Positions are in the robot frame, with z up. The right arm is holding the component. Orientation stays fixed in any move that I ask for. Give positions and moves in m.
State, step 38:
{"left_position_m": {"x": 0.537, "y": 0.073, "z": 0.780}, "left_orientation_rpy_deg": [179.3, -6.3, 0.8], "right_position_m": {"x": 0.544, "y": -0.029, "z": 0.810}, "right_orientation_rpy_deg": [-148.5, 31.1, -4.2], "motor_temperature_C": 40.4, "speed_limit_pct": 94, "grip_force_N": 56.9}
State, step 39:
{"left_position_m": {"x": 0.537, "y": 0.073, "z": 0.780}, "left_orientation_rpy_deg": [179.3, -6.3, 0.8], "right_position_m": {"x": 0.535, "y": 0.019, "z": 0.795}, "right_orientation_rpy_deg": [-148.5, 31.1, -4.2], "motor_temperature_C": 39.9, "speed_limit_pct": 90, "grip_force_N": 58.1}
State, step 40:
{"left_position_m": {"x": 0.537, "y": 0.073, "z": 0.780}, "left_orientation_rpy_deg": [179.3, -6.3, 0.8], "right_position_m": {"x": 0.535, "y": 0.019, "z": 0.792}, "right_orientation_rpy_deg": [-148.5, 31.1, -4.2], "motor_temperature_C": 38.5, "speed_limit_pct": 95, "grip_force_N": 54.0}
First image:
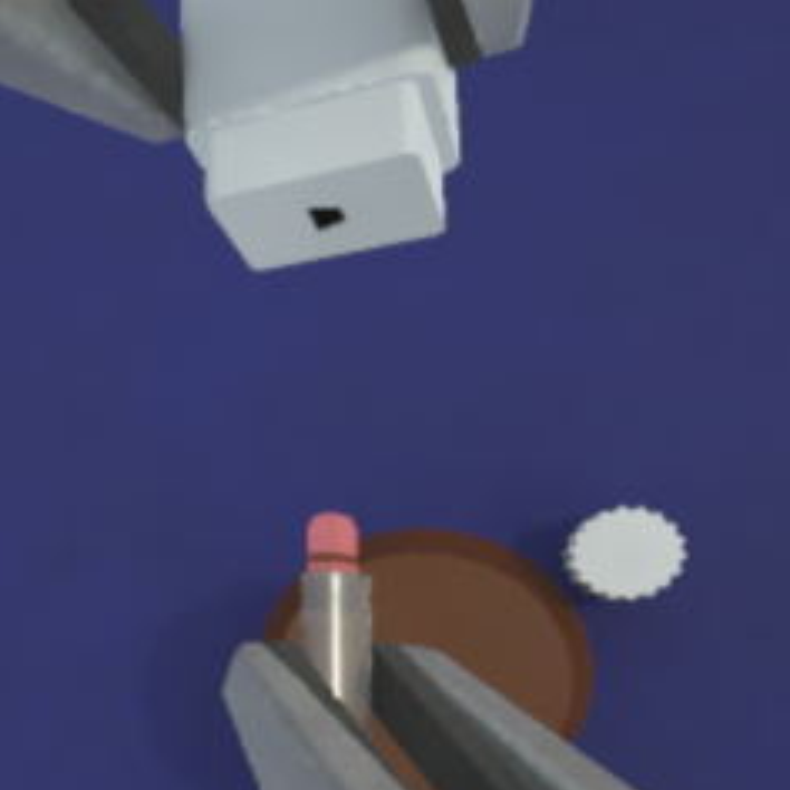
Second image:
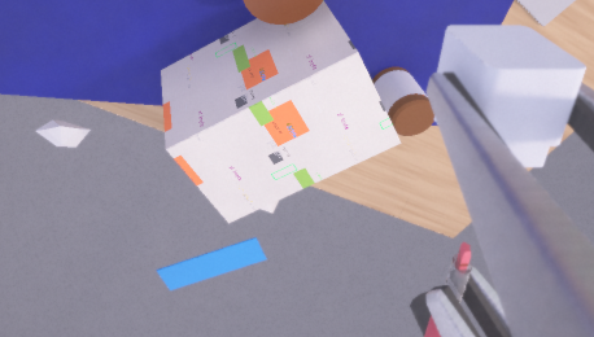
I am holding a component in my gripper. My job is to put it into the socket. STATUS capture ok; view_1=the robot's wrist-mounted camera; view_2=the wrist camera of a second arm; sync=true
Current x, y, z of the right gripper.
{"x": 0.535, "y": 0.019, "z": 0.792}
